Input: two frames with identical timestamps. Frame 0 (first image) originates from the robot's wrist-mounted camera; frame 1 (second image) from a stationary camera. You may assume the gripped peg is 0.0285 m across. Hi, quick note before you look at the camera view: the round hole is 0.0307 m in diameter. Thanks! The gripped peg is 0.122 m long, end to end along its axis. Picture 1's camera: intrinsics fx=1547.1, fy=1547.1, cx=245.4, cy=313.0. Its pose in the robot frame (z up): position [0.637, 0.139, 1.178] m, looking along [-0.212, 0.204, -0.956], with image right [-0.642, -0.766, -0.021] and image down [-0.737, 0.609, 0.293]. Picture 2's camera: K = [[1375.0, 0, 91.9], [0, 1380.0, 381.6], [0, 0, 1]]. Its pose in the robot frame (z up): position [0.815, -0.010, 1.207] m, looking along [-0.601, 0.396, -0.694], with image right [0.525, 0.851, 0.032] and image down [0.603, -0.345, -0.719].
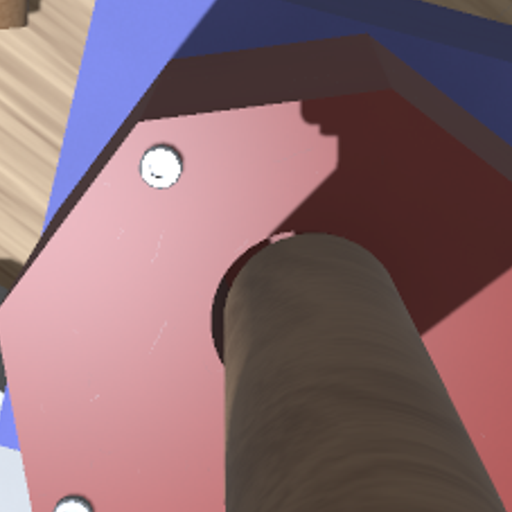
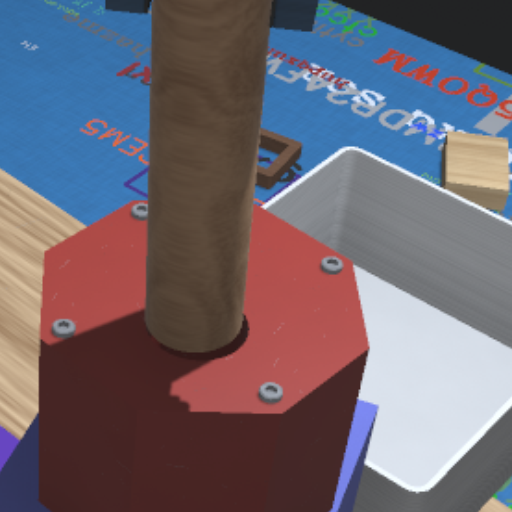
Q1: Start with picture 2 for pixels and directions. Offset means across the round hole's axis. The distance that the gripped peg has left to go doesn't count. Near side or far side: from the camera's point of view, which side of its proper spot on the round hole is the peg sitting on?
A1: Near side
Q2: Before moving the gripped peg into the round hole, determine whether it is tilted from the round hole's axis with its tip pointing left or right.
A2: right
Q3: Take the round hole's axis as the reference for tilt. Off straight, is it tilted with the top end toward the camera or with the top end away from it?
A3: Top toward
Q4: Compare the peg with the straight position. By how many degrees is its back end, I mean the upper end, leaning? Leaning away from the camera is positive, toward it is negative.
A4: -3°
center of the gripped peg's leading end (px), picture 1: [312, 320]
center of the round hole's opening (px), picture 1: [304, 322]
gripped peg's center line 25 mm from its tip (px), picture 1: [322, 362]
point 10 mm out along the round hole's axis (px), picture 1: [305, 341]
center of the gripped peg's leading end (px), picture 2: [193, 317]
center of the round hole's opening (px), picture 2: [197, 324]
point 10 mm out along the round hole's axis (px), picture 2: [200, 299]
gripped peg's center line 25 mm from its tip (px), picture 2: [197, 253]
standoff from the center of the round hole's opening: 4 mm
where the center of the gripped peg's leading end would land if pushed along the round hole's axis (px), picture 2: [192, 327]
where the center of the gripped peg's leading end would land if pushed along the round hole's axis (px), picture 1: [312, 313]
